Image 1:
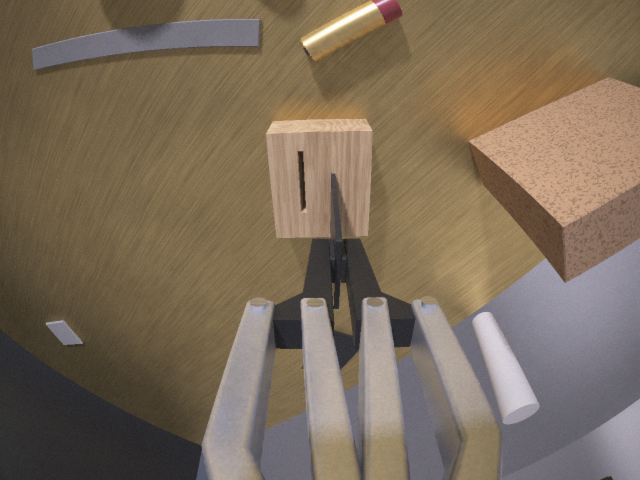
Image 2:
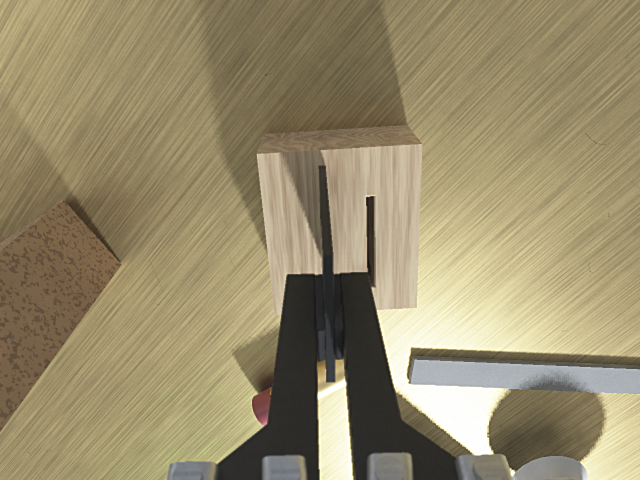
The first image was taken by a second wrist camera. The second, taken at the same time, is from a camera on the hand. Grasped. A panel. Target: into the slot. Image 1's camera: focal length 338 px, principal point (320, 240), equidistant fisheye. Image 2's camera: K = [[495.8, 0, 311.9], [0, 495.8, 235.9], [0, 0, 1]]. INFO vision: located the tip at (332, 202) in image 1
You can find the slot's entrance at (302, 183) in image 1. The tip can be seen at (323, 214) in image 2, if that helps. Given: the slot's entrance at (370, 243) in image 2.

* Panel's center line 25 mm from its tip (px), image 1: (334, 227)
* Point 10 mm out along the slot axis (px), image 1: (301, 191)
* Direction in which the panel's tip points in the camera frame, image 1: [0.00, -0.55, 0.83]
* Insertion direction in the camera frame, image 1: [0.00, -0.55, 0.83]
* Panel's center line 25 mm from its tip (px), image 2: (325, 249)
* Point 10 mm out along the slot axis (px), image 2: (374, 257)
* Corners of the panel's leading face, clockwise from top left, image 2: (318, 165), (325, 165), (327, 259), (321, 259)
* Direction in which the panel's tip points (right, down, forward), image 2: [0.00, -0.43, 0.90]
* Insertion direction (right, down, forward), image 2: [0.00, -0.43, 0.90]
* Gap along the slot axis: 0.1 mm
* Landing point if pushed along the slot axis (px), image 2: (323, 214)
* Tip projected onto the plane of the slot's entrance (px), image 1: (332, 202)
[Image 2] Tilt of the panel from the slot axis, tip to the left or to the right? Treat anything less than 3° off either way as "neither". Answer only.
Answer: neither
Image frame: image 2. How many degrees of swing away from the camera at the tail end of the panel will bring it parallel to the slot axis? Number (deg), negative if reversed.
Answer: 0
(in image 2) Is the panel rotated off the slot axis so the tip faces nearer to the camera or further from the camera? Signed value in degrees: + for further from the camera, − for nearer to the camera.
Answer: 0
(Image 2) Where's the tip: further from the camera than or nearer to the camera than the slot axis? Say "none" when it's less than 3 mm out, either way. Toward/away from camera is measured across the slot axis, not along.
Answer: Nearer
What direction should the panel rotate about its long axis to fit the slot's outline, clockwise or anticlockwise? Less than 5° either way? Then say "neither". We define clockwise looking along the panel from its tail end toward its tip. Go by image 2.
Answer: neither
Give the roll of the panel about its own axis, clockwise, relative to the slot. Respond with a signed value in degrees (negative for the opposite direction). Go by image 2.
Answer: 2
